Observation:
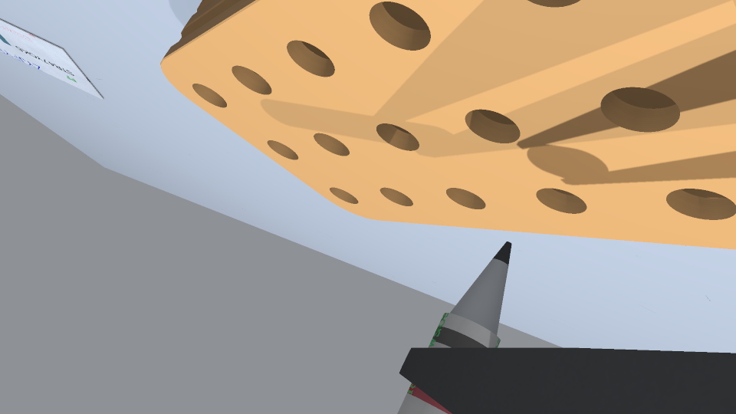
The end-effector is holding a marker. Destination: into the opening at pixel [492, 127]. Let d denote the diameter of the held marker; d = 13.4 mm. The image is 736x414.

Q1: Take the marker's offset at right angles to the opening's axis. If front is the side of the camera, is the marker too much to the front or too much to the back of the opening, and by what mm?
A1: Too much to the back, 5 mm.
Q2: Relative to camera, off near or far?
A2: Far
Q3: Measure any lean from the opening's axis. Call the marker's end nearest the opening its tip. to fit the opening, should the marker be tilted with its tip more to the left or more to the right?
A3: left
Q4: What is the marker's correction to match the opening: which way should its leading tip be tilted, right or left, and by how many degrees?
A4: Left, 3 degrees
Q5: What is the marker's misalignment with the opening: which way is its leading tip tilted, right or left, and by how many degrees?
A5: Right, 3 degrees
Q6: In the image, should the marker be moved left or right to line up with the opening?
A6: Left
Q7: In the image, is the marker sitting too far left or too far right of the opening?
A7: Right
